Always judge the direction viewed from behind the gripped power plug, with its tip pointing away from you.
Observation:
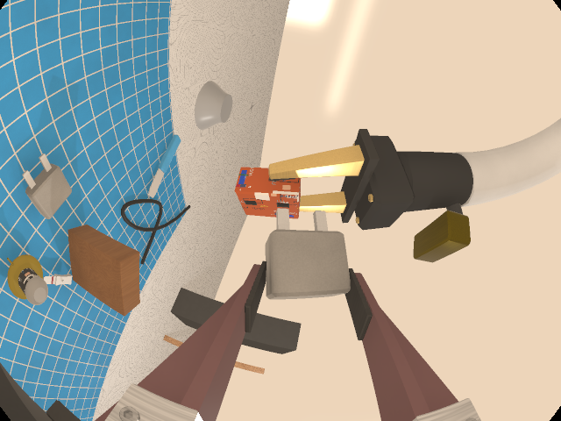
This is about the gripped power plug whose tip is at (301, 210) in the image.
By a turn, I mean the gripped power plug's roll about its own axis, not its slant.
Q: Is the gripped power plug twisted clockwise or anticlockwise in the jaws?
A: Clockwise
